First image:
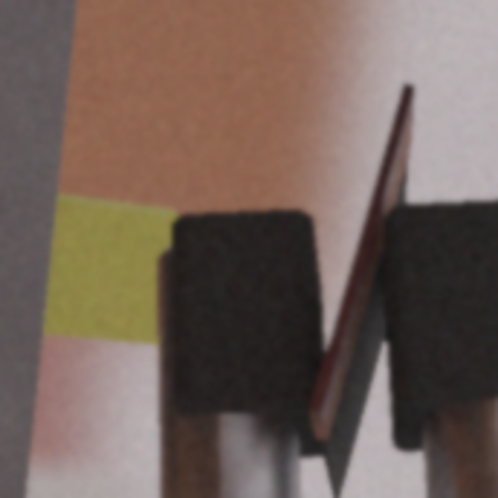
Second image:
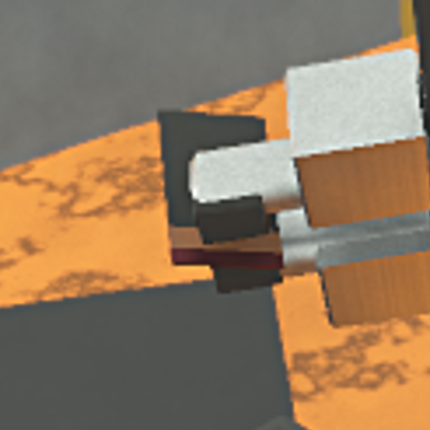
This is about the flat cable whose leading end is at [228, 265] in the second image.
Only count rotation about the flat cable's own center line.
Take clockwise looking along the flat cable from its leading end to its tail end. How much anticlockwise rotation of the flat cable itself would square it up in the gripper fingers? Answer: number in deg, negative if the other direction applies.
18
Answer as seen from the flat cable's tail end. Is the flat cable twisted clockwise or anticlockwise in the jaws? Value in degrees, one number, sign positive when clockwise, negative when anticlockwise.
-18
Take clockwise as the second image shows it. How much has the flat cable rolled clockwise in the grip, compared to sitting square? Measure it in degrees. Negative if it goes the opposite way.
18
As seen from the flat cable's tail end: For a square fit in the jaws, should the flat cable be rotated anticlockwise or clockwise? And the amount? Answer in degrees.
clockwise, 18°
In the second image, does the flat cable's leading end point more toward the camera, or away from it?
toward
